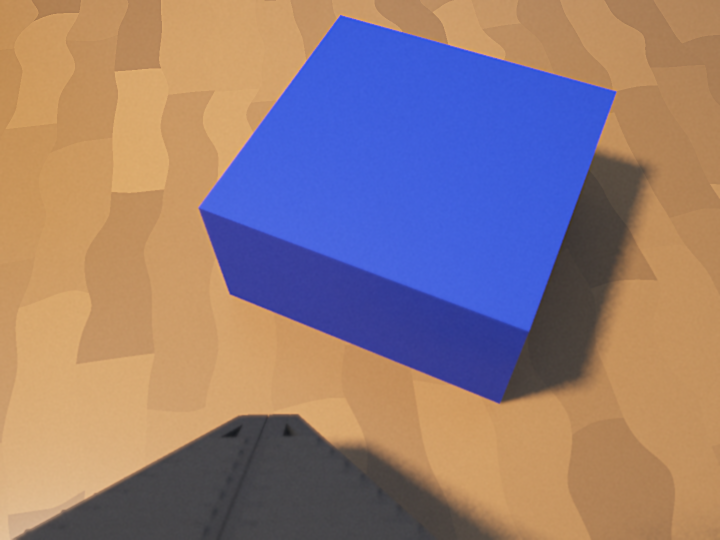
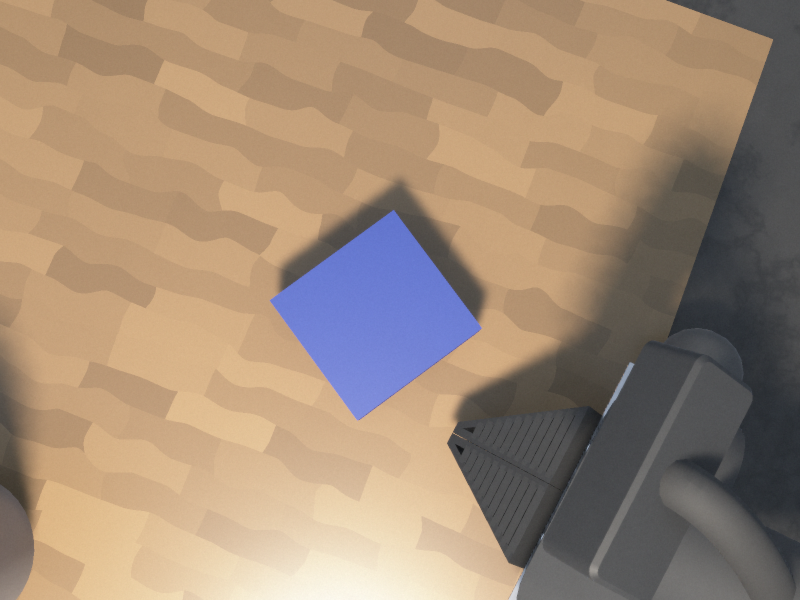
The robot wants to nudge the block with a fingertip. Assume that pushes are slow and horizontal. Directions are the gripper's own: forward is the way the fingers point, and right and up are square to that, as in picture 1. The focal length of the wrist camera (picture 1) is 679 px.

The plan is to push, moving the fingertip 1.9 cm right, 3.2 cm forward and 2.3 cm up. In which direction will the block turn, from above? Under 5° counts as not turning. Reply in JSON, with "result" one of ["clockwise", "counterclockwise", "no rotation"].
{"result": "no rotation"}

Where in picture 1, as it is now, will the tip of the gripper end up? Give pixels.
(387, 246)

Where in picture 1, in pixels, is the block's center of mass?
(414, 197)

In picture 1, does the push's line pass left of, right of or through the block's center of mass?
Through it
